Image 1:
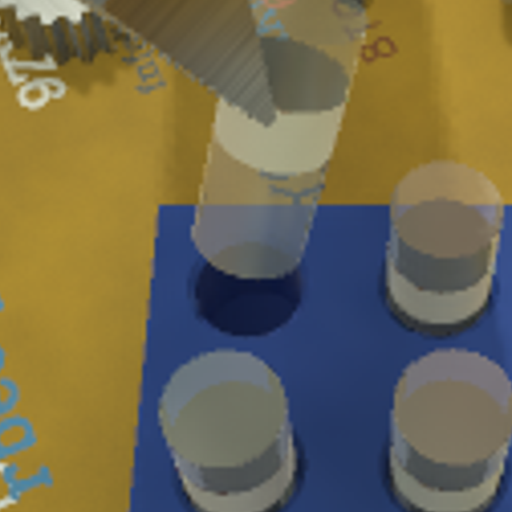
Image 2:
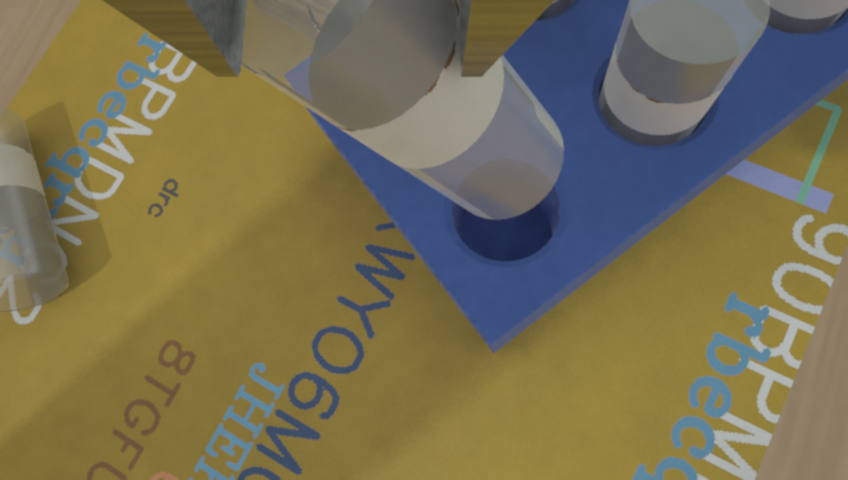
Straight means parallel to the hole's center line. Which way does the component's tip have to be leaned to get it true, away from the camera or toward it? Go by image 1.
Away

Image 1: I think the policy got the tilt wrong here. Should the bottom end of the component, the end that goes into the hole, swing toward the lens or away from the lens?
away

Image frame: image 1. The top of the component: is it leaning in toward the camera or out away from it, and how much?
Out away from the camera, 14 degrees

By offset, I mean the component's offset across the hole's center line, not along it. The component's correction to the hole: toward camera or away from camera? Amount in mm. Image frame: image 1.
Away from camera, 2.1 mm.

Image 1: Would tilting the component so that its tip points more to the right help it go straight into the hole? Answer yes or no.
yes

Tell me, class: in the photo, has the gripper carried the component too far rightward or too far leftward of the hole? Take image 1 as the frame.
It has carried it too far rightward.
